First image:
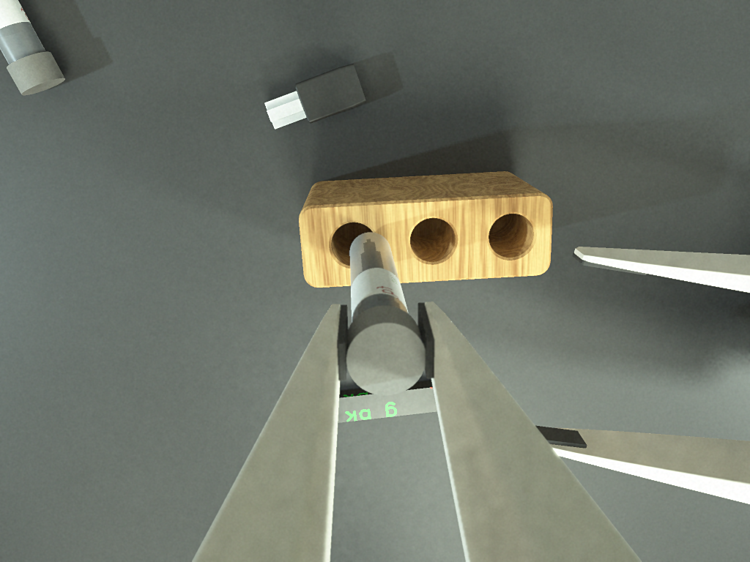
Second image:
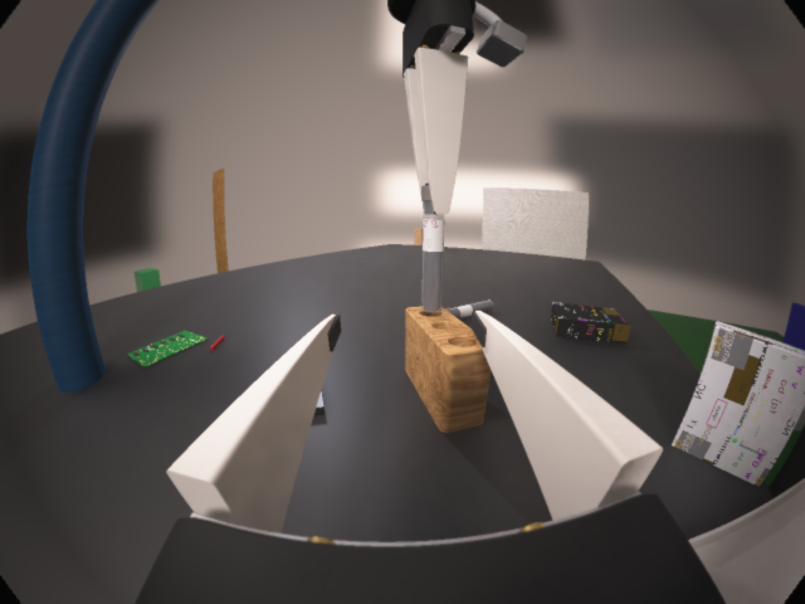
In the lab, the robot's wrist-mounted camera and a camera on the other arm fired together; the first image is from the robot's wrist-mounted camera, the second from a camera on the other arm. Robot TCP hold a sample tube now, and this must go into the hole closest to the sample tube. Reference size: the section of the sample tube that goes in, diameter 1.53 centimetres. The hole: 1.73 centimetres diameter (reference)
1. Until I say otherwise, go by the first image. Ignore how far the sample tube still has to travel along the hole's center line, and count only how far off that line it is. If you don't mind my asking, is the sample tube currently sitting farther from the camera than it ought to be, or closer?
farther
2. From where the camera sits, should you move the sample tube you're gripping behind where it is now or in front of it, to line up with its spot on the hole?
In front
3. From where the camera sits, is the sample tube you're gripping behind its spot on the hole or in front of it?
Behind
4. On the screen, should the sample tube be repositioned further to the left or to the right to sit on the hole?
It should be repositioned further to the left.
